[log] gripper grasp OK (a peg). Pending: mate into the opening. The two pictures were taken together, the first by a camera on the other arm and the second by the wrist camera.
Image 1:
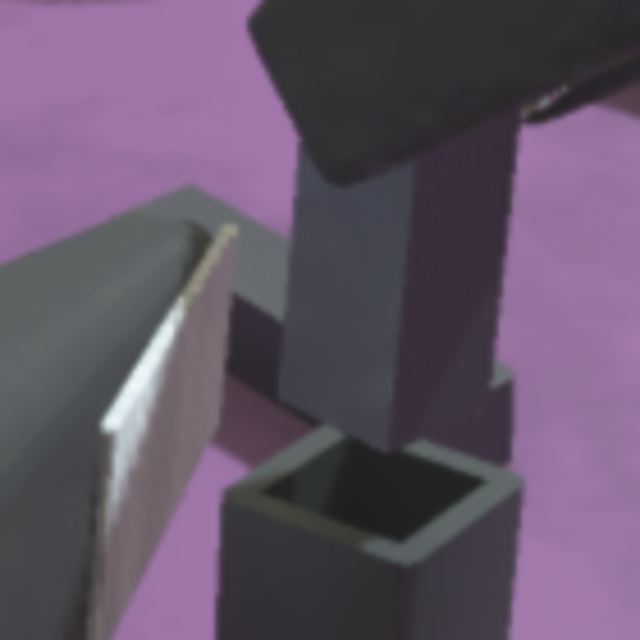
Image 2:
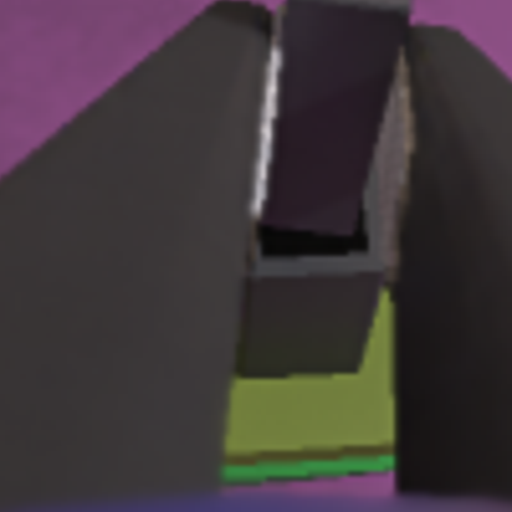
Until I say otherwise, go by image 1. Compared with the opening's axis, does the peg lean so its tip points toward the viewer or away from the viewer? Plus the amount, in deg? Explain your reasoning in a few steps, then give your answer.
If it were straight, the peg would be seen about 63° from end-on
It's seen about 63° from end-on
Its rear end leans 63 - 63 = 0°
Final answer: 0 degrees

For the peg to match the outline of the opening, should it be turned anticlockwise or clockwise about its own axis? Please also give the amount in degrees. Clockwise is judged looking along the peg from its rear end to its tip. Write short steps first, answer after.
Across its tip, its midline runs from (329,382) to (438,436)
Matched to the opening, that would run from (321,386) to (446,432)
So it's rolled about 10° clockwise
Final answer: anticlockwise, 10 degrees

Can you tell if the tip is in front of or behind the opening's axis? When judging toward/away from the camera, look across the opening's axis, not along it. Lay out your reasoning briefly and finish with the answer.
Image 1: tip at (383,409), opening at (375,486)
Image 2: tip at (308,187), opening at (311,207)
Let g be the gap along the axis, d the offset away from image 1's camera, and s the offset to the right in image 1
s ≈ 0.1 mm
In image 1 it looks 4.9 mm out along the axis: 0.88 g + 0.48 d = 4.9
In image 2 it looks -0.6 mm across the axis (right is positive): 0.72 d + 0.69 s = -0.6
Solving: g = 6.1 mm, d = -0.9 mm
Final answer: in front
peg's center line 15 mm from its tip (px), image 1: (404,193)
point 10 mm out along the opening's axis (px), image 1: (385,348)
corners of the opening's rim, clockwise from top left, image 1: (257,492), (351,431), (490,480), (400,545)
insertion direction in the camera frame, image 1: [-0.12, 0.90, 0.42]
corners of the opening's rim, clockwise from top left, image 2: (254,161), (359,156), (369,253), (261,259)
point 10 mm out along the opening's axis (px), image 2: (317,165)
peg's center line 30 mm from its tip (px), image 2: (337,41)
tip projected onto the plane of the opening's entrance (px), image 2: (304,213)
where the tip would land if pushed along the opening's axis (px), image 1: (377,493)
